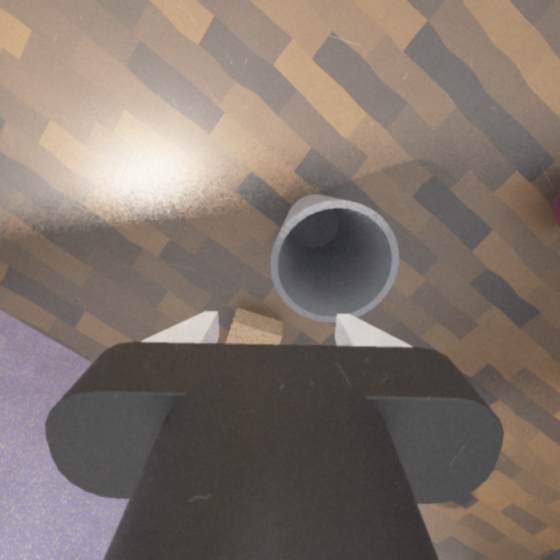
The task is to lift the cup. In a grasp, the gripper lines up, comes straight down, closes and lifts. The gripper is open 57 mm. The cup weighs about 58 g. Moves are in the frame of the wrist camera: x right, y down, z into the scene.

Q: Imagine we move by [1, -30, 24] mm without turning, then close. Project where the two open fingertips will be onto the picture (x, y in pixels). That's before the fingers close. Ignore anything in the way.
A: [228, 264] and [330, 266]

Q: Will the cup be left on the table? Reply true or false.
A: false

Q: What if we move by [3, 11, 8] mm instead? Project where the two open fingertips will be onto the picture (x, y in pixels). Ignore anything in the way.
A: [226, 341] and [338, 343]

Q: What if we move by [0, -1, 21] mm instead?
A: [225, 316] and [329, 318]

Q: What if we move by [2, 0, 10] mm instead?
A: [226, 320] and [336, 322]

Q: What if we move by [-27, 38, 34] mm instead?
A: [184, 379] and [281, 381]

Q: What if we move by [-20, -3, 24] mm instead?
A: [191, 311] and [293, 313]

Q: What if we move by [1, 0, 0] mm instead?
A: [219, 322] and [337, 325]

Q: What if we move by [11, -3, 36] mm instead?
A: [248, 310] and [344, 312]

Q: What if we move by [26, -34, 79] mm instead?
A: [274, 262] and [352, 263]
